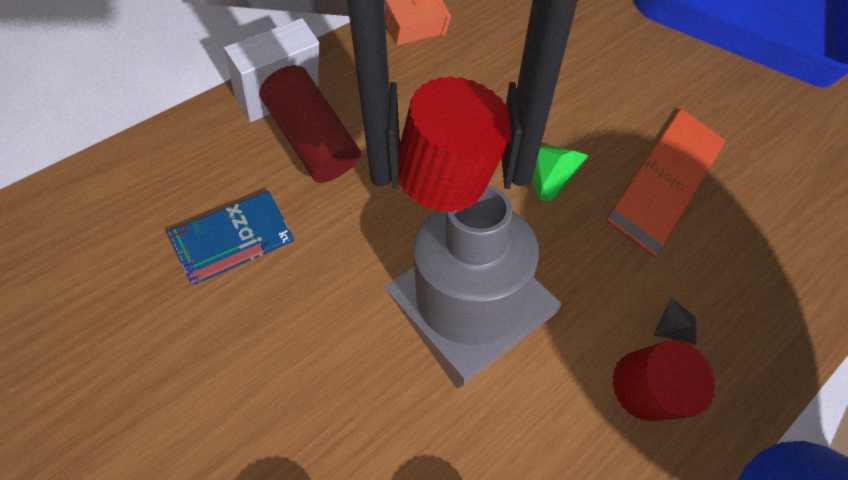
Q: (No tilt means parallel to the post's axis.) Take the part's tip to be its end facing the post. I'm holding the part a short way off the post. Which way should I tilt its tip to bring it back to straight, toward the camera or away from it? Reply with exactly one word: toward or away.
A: toward

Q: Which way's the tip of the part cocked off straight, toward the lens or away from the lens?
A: Away

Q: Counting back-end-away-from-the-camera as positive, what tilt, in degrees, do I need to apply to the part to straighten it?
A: 4 degrees

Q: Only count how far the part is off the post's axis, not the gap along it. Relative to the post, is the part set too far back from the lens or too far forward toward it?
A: Too far back from the lens, 1.2 mm.

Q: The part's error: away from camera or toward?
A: Away from the camera.

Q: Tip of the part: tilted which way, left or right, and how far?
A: 13° to the left

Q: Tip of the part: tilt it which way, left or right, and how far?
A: 13° to the right

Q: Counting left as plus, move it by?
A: -11.1 mm

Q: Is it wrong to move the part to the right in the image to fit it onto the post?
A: No

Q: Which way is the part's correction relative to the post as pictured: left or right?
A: Right
